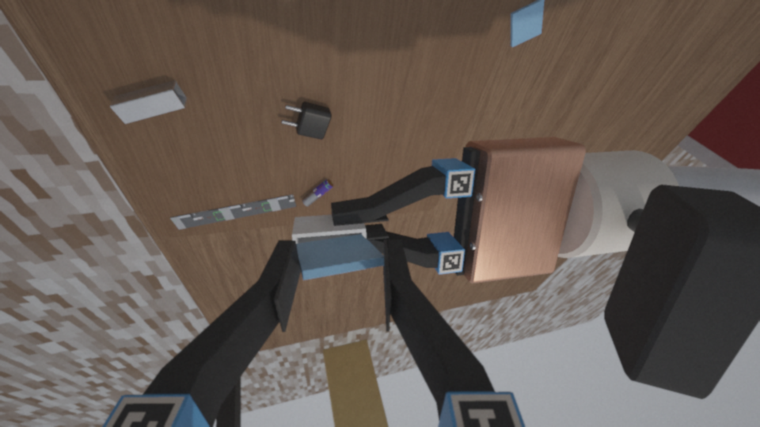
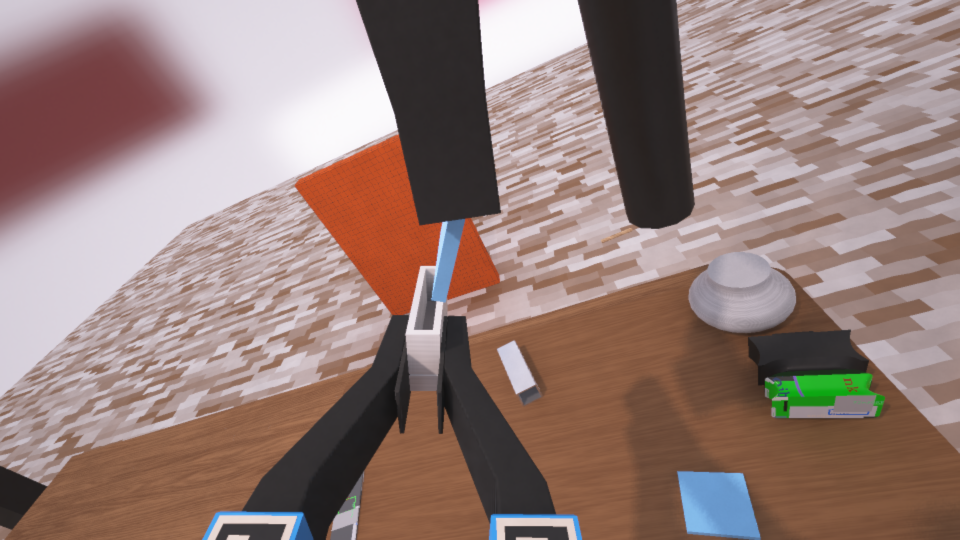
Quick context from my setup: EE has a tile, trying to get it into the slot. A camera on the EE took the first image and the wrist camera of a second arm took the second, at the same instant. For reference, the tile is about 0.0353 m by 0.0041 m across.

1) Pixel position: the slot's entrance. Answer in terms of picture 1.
(330,239)
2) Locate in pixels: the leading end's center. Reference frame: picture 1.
(329,242)
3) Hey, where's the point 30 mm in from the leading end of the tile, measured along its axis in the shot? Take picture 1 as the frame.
(341,262)
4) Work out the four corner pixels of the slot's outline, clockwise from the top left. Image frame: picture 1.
(296,237), (362,232), (362,241), (297,246)
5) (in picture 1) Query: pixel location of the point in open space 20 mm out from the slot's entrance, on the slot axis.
(331,258)
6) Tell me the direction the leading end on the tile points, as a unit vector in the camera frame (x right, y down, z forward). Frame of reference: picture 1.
[-0.31, -0.20, 0.93]
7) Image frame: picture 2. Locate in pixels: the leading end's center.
(442,264)
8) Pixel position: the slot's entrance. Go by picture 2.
(428,295)
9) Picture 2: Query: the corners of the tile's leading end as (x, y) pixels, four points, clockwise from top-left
(440,232), (451,234), (445,303), (431,300)
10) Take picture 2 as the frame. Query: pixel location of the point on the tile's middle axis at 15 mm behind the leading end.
(450,226)
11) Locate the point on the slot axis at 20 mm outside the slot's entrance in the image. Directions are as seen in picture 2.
(426,242)
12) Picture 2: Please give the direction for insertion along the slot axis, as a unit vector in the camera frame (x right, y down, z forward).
[-0.02, 0.87, 0.50]
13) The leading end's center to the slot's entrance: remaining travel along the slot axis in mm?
12.1 mm
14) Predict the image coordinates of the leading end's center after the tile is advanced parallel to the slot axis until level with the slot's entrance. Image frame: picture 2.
(443,295)
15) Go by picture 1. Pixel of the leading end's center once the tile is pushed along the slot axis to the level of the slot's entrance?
(328,231)
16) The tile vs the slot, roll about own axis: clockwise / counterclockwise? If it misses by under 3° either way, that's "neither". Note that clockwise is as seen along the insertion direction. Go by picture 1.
neither
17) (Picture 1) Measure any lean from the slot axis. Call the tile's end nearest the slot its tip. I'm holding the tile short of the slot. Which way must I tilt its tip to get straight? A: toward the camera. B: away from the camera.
A
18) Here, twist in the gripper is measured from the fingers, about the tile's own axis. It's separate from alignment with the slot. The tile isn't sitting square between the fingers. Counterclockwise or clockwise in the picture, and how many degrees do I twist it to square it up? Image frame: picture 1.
Clockwise, 3°
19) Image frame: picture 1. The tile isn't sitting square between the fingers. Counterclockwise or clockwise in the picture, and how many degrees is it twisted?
Counterclockwise, 3°
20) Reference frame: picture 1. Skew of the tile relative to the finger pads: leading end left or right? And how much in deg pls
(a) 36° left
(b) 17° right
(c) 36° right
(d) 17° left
d
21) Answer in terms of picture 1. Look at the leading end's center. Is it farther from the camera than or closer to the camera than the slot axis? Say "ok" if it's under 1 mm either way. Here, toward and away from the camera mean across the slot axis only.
Closer
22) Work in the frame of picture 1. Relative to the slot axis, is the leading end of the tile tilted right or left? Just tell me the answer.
Left
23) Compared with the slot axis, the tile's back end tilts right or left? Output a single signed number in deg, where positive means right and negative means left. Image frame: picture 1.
9
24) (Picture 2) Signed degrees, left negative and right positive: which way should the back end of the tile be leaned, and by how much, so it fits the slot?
-10°
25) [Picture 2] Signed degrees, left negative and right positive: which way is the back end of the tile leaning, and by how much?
+10°
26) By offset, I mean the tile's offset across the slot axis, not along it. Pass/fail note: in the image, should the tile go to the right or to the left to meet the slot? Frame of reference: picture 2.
To the left
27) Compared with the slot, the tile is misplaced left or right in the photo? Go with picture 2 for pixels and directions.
Right
